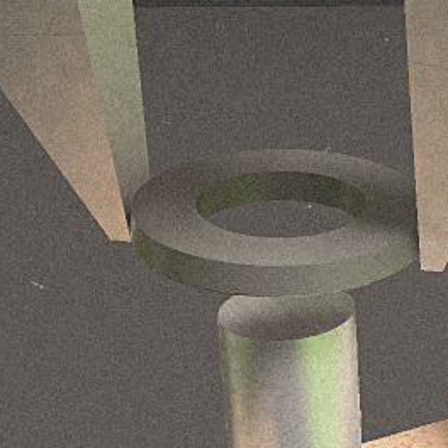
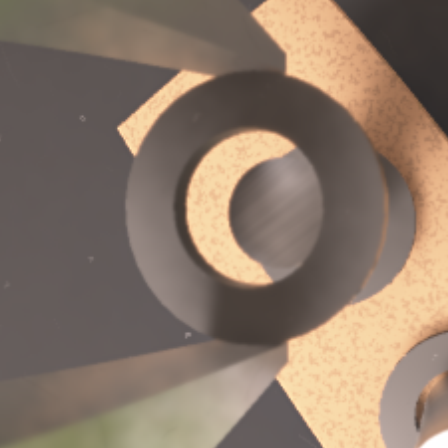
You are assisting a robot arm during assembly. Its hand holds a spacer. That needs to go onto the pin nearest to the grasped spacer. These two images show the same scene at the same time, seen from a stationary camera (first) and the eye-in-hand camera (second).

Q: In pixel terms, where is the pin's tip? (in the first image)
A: [286, 309]
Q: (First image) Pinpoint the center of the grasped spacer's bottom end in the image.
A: [281, 233]
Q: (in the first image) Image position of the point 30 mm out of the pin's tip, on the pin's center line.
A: [274, 105]
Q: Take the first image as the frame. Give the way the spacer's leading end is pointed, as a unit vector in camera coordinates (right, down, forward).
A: [-0.05, 0.95, 0.30]
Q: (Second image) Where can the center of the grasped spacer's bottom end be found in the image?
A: [255, 207]
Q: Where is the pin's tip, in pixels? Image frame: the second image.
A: [279, 212]
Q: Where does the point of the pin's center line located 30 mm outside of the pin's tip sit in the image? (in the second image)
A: [206, 198]
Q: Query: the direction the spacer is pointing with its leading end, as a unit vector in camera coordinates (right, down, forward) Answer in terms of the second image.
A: [0.32, -0.02, 0.95]
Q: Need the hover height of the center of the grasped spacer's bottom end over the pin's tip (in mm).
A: 11.6 mm
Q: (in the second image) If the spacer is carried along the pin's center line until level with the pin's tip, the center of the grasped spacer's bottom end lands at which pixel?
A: [278, 212]
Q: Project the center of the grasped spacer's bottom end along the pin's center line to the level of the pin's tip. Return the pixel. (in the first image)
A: [286, 310]
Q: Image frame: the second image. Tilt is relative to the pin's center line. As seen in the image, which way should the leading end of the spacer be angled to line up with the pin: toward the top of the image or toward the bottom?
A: bottom
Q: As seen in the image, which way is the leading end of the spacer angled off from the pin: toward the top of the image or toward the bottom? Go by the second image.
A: top
